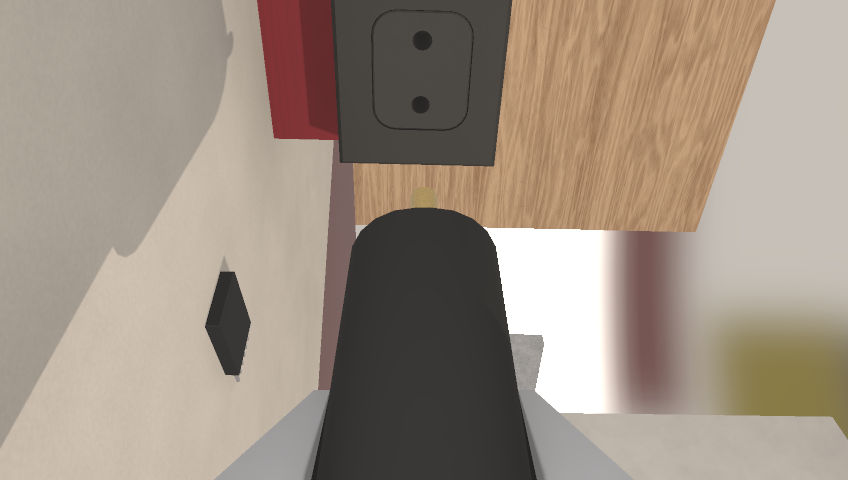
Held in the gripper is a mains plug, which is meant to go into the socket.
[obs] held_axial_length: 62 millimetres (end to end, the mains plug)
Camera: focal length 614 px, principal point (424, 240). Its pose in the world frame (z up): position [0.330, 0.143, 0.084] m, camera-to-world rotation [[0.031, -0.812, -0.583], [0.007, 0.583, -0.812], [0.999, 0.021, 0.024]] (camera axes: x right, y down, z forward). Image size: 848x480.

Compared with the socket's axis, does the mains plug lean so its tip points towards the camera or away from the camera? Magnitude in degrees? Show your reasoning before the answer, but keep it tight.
If it were straight, the mains plug would be seen about 36° from end-on
It's seen about 37° from end-on
Its tail end leans 37 - 36 = 1° away from the camera, so its tip points towards the camera
Answer: 1° towards
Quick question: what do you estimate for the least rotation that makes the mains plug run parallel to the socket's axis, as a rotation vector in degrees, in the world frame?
[0, 0, -1]
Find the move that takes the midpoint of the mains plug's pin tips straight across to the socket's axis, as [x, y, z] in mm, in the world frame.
[-1.2, 0.0, -0.1]
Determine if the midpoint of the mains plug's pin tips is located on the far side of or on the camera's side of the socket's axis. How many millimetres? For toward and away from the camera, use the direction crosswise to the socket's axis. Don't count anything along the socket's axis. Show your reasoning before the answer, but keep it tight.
Tip at (423, 242), socket at (421, 73)
Gap along the axis ≈ 84.1 mm
Pushed straight in, it lands at (421, 69)
Its miss has a component of 4.0 px towards the camera
Scale that way ≈ 3.39 px/mm
Offset = 4.0 / 3.39 = 1.2 mm
Answer: 1.2 mm to the camera's side
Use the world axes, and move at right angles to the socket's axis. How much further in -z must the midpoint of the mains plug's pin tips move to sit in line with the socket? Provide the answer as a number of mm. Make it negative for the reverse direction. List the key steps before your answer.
Move right ≈ -0.1 mm, along [0.04, 0.00, 1.00]
Move away from the camera ≈ 1.2 mm, along [-1.00, 0.00, 0.04]
z: -0.1 × 1.0 + 1.2 × 0.04 = -0.1 mm
Answer: 0.1
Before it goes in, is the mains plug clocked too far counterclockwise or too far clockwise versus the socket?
counterclockwise
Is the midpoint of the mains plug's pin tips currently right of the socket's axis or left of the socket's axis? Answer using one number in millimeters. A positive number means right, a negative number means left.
0.1
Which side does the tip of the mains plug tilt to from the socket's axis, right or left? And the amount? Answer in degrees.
0°
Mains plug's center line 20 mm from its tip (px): (424, 323)
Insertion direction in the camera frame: [-0.01, -0.58, 0.81]
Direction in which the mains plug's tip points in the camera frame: [0.00, -0.60, 0.80]
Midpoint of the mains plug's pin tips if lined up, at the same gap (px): (423, 247)
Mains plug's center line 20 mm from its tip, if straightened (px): (425, 321)
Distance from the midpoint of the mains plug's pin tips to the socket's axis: 1.2 mm
